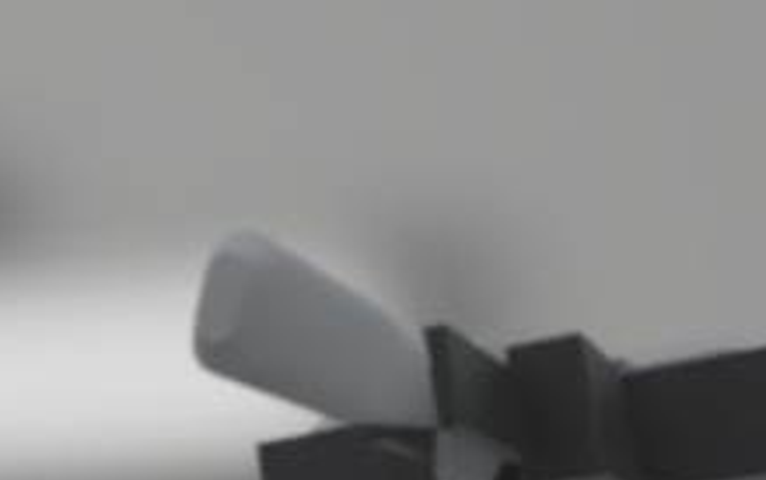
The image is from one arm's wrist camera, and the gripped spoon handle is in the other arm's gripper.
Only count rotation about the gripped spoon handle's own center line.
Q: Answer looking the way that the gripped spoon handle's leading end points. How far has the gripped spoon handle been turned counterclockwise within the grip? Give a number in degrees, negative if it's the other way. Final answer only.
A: 23
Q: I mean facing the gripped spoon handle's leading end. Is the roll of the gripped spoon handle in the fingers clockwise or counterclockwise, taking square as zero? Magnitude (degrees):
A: 23 degrees clockwise
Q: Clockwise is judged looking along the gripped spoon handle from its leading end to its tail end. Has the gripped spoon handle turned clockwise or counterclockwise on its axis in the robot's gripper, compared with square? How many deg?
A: 23 degrees clockwise
